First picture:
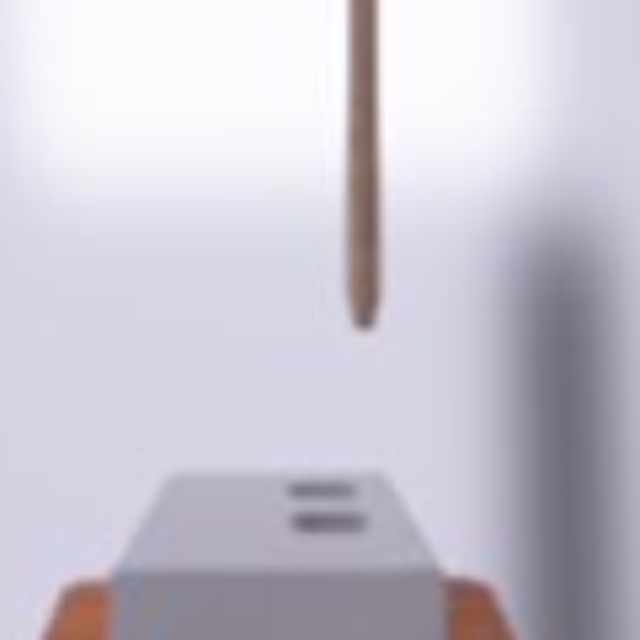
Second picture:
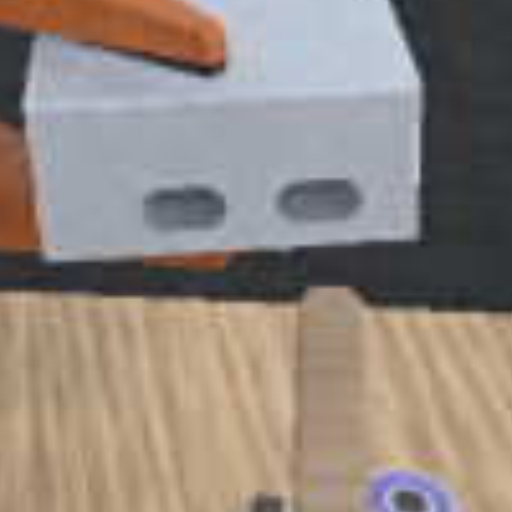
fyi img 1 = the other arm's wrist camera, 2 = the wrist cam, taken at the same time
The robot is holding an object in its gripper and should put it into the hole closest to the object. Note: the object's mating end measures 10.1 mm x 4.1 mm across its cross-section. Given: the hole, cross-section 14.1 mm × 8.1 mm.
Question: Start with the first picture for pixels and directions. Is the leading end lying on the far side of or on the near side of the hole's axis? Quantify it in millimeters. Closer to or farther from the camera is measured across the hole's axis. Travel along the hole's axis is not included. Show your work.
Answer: The first picture: leading end at (362, 326), hole at (323, 490)
The second picture: leading end at (330, 292), hole at (319, 201)
Let g be the gap along the axis, d the offset away from the first picture's camera, and s the offset to the right in the first picture
s ≈ 4.8 mm
In the first picture it looks 18.6 mm out along the axis: 0.99 g + 0.14 d = 18.6
In the second picture it looks -1.2 mm across the axis (right is positive): 0.98 d - 0.22 s = -1.2
Solving: g = 18.8 mm, d = -0.1 mm
Final answer: Near side, 0.1 mm
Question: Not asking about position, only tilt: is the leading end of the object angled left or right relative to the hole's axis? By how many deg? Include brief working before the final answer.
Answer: Leading end at (362, 326)
30 mm back along its center line: (362, 72)
If it were straight, that would be at (359, 75)
The difference has a component of 3.1 px right
At about 8.39 px/mm, that's 3.1 / 8.39 = 0.4 mm
Its back end leans asin(0.4 / 30) = 1° that way, so its leading end points left
Final answer: Left, 1°
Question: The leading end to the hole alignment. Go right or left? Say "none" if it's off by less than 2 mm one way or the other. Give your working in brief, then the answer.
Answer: Leading end at (362, 326), hole at (323, 490)
Gap along the axis ≈ 18.8 mm
Pushed straight in, it lands at (364, 490)
Its miss has a component of 41.7 px right
Scale that way ≈ 8.61 px/mm
Offset = 41.7 / 8.61 = 4.8 mm
Final answer: Left
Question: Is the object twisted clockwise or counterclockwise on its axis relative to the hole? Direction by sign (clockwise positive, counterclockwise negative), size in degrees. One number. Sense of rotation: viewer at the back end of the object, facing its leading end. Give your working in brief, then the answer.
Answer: Across its leading end, its midline runs from (352, 326) to (373, 326)
Matched to the hole, that would run from (352, 326) to (373, 326)
So it's rolled about 0°
Final answer: 0
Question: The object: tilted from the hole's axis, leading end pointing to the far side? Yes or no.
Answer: Yes
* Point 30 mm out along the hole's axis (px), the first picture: (320, 232)
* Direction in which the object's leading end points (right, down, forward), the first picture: [0.00, 1.00, -0.02]
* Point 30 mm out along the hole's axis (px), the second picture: (342, 308)
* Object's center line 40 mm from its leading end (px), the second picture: (331, 474)
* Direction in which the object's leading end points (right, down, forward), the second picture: [0.01, -0.52, 0.85]
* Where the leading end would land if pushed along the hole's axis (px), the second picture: (317, 227)
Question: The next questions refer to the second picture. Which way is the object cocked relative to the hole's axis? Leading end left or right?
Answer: Right
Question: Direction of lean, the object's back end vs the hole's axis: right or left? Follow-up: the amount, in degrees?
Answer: Left, 6°
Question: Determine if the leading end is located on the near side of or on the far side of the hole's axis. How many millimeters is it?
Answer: Far side, 4.7 mm
